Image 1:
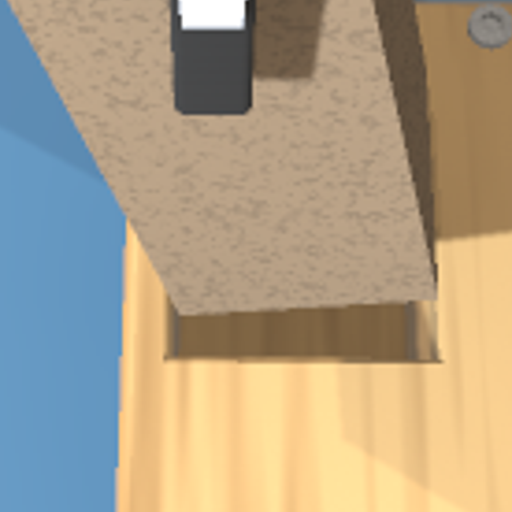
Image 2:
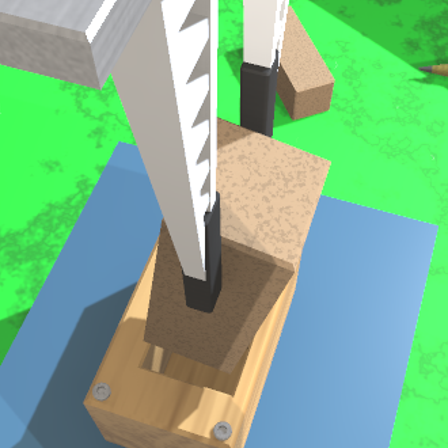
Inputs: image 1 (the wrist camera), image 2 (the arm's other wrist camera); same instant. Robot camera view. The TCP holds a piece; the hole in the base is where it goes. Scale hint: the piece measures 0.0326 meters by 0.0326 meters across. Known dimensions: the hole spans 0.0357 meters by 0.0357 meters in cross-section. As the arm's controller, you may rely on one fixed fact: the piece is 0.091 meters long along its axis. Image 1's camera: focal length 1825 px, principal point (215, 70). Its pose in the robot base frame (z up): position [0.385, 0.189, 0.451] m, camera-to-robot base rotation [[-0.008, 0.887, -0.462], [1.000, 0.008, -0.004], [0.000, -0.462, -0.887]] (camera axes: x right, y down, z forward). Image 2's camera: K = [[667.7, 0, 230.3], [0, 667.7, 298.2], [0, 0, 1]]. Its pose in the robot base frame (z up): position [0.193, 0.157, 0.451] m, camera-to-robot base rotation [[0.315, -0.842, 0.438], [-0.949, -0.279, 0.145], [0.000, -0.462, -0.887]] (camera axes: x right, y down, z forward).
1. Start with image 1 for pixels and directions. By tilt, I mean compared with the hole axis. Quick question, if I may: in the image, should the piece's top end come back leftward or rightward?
It should come back 11° rightward.

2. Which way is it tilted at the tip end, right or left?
right

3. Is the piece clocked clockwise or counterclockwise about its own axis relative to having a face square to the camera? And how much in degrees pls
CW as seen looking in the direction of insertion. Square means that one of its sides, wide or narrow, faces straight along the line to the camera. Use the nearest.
clockwise, 16 degrees

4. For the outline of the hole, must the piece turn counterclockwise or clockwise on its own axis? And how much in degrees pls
0 degrees

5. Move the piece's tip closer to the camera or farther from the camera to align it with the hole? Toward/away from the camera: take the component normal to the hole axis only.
farther
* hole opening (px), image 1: (303, 231)
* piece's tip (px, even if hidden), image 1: (307, 194)
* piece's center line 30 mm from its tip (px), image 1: (269, 81)
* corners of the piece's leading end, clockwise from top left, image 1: (195, 101), (418, 83), (429, 294), (191, 309)
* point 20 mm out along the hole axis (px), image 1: (310, 171)
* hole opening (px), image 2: (202, 338)
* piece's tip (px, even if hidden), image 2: (202, 318)
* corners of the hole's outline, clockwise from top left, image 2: (174, 286), (260, 311), (231, 394), (141, 366)
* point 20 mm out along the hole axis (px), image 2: (199, 315)
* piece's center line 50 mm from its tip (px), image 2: (223, 260)
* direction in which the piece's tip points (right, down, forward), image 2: [-0.17, 0.37, 0.92]
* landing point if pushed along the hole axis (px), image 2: (203, 335)
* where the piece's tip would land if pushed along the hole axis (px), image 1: (302, 239)
